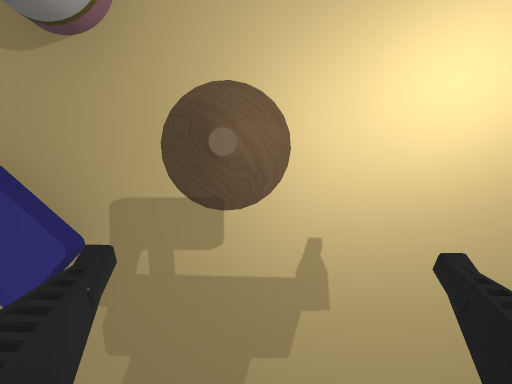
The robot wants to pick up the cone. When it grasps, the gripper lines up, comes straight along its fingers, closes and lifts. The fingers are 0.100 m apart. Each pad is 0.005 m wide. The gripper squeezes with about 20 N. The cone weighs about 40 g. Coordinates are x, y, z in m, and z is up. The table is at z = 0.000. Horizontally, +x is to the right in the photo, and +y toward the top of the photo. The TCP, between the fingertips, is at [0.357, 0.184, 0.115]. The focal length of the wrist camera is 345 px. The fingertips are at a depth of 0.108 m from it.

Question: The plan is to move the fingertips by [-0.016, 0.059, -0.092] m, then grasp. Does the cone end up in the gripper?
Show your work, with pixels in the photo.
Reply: Open fingertips: [147, 113] and [323, 119]
Their height above the table: 0.023 m
Way in: clear.
The fingers overlap it by 0.010 m from their tips.
They meet a corner or a slope.
That's too steep for friction to hold.
Answer: No.
